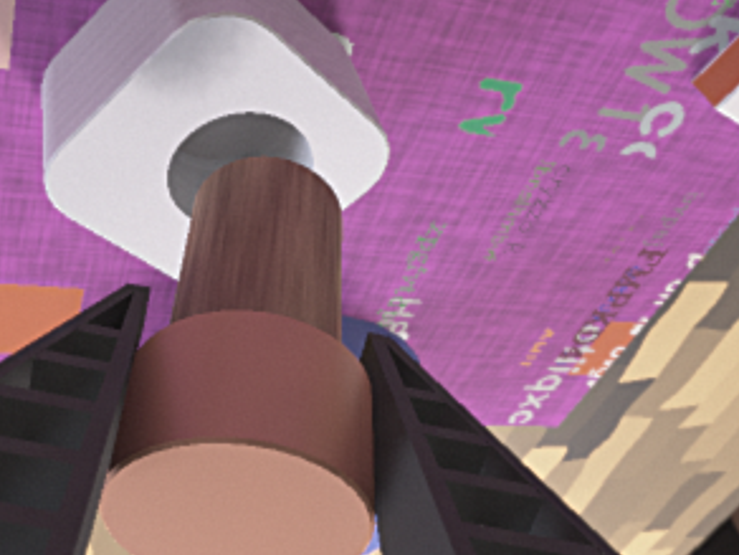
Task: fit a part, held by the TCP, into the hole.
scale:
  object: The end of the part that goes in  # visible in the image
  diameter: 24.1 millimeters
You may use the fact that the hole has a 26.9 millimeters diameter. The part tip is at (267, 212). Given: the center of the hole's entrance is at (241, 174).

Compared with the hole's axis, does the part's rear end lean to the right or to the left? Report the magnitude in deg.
left, 14°
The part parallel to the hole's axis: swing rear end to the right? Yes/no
yes
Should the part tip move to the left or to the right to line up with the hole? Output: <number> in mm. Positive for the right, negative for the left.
-2.7
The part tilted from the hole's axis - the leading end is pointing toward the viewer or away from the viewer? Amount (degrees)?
away, 6°
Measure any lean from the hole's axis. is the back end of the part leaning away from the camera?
no
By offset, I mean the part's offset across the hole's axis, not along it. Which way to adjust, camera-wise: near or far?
Far.
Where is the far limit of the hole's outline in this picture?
(255, 225)
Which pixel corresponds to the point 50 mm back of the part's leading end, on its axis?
(240, 473)
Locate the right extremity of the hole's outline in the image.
(312, 154)
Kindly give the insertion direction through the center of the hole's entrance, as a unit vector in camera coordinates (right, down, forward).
[-0.18, -0.71, 0.68]
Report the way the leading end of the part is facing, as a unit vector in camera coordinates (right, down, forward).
[0.08, -0.69, 0.72]
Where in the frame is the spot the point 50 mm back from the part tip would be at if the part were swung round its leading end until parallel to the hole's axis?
(344, 480)
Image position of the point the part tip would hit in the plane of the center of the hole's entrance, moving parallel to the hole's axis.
(249, 146)
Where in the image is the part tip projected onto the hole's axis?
(258, 240)
